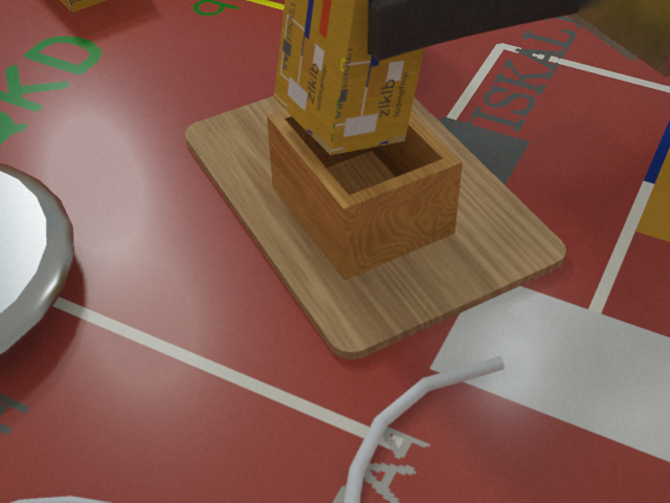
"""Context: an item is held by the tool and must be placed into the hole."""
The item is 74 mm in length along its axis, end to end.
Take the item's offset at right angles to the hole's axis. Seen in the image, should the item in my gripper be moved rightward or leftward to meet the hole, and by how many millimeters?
Rightward, 7.3 mm
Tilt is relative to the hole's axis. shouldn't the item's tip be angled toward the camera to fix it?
no
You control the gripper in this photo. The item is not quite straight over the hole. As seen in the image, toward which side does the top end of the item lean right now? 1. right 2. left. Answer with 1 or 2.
1
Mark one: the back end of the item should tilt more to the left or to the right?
left
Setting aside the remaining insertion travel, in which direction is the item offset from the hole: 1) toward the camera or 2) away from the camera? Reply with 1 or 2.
2
